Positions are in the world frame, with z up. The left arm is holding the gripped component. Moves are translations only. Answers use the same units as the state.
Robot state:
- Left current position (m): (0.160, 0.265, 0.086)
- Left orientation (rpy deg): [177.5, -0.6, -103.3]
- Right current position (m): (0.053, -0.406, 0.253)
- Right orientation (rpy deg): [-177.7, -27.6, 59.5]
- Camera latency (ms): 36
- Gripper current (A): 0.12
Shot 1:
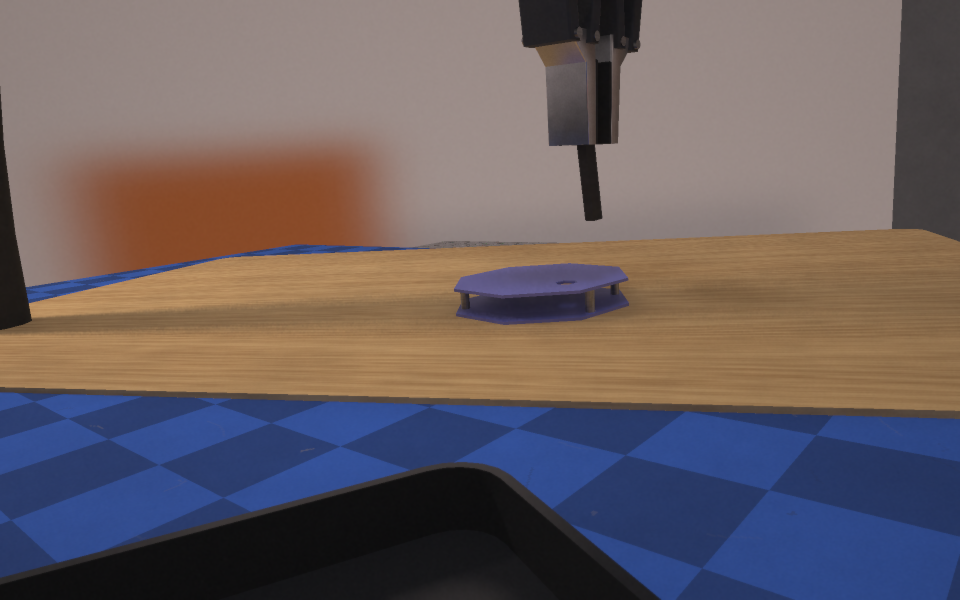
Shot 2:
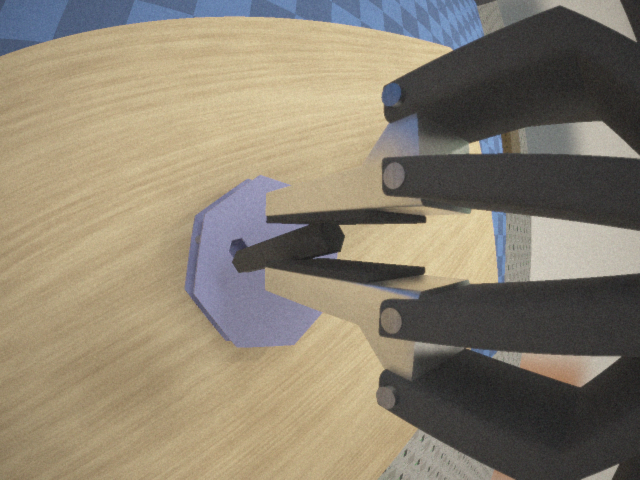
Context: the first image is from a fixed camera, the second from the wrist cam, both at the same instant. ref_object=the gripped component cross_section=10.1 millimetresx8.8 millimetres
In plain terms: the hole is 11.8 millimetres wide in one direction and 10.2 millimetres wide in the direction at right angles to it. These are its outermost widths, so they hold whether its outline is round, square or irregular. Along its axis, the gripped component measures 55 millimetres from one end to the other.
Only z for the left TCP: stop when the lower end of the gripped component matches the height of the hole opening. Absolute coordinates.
(0.160, 0.265, 0.052)
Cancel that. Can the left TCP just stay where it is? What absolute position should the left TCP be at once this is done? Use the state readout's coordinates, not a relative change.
(0.160, 0.265, 0.086)
